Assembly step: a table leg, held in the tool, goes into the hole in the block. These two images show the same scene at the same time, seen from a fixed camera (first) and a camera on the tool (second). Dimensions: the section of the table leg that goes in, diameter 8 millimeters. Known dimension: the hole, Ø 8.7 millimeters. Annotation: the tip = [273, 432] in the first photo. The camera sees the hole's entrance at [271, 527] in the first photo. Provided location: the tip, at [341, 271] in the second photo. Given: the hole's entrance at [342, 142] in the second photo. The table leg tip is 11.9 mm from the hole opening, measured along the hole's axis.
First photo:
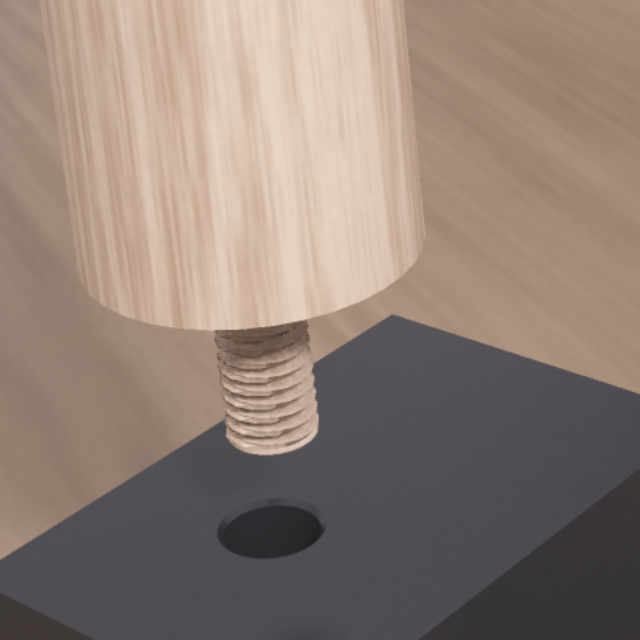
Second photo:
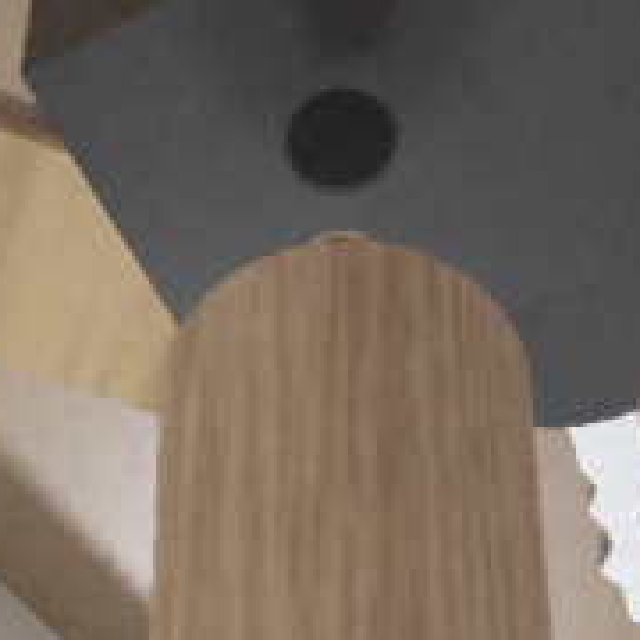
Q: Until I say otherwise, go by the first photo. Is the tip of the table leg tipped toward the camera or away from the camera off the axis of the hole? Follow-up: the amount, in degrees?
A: 0 degrees
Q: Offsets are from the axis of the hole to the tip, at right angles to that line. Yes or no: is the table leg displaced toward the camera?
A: Yes
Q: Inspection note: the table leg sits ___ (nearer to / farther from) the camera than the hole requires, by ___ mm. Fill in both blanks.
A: Nearer to, 4.0 mm
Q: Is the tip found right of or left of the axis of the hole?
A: right
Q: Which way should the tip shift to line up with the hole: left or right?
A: left
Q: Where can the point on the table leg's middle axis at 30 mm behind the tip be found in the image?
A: [234, 102]
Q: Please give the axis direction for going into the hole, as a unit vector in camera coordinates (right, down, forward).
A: [0.10, 0.88, 0.46]
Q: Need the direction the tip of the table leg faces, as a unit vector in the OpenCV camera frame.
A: [0.10, 0.88, 0.46]
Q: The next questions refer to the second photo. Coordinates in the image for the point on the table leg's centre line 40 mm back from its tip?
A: [349, 609]
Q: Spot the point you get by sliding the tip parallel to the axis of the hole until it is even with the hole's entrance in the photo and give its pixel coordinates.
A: [339, 188]
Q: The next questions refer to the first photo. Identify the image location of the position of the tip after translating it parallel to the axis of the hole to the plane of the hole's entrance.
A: [287, 551]
